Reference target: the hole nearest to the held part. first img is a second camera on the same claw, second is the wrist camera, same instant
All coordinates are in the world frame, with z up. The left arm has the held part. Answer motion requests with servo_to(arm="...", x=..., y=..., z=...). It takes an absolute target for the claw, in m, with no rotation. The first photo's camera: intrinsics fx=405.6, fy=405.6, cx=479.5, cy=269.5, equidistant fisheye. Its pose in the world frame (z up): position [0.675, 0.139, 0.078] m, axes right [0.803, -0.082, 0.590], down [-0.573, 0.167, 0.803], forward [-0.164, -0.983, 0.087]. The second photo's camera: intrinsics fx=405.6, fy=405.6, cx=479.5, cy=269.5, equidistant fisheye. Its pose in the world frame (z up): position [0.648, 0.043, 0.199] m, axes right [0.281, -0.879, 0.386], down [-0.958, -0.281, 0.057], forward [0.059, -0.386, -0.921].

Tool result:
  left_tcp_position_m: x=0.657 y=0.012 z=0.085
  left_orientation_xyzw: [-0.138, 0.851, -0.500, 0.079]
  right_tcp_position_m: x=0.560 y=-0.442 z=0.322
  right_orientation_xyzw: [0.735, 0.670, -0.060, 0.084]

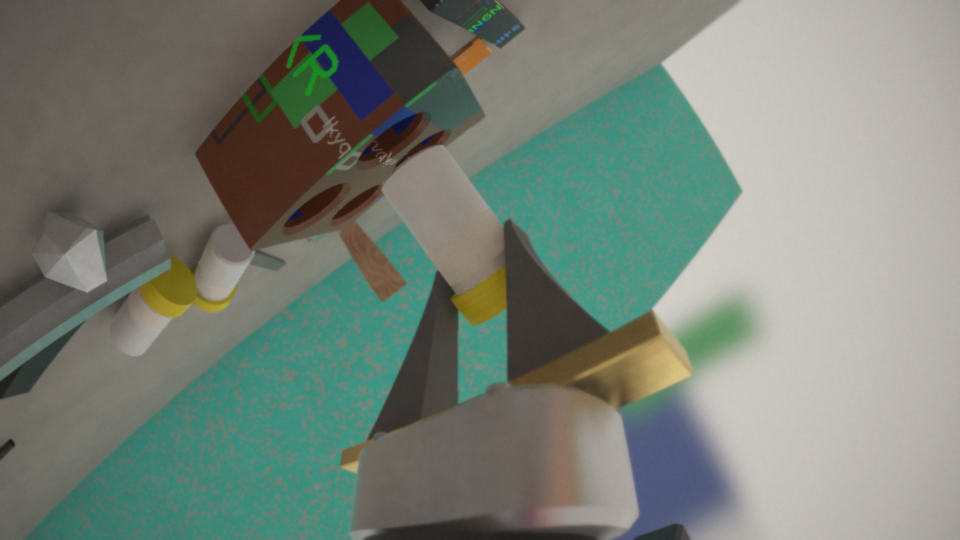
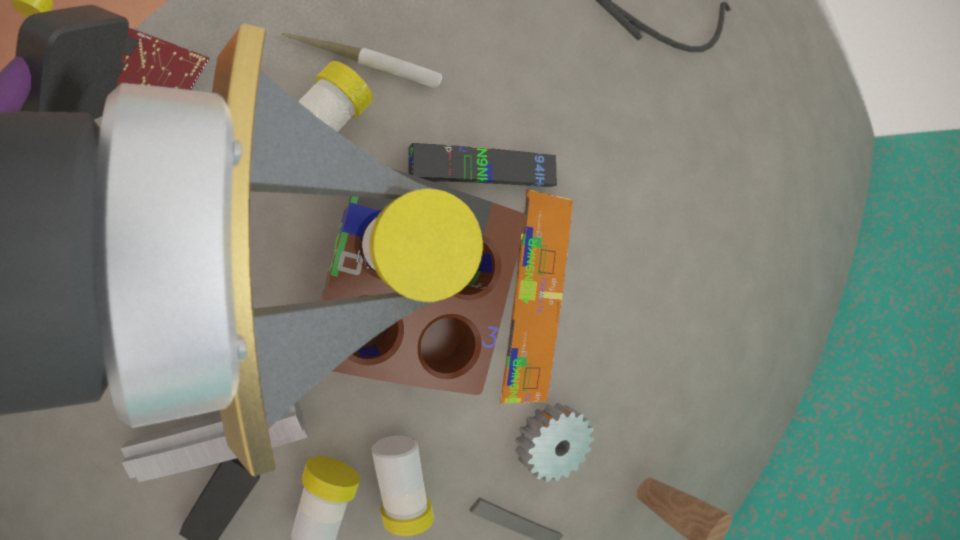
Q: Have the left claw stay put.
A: servo_to(arm="left", x=0.657, y=0.012, z=0.085)

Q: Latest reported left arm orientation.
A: [-0.138, 0.851, -0.500, 0.079]
